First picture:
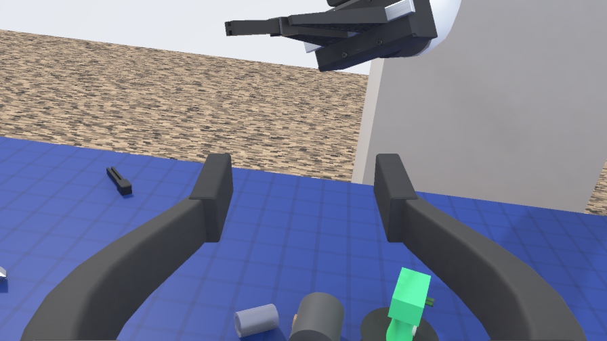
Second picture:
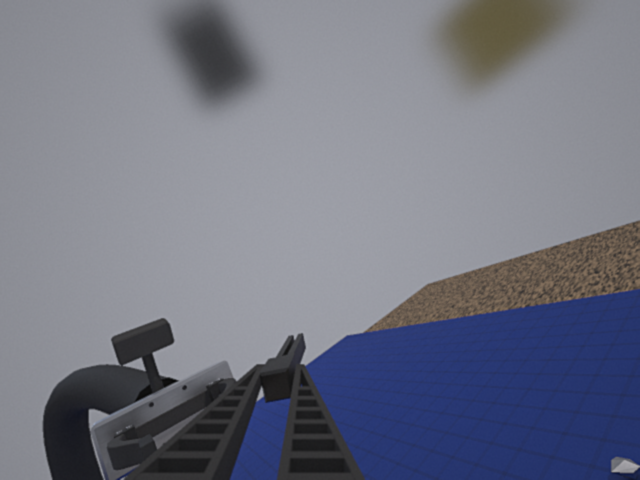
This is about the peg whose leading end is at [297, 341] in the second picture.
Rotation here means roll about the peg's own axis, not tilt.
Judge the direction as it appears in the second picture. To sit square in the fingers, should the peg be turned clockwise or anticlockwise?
clockwise
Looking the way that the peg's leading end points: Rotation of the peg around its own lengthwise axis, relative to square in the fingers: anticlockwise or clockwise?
anticlockwise
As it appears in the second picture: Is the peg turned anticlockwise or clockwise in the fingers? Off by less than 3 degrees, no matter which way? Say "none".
anticlockwise
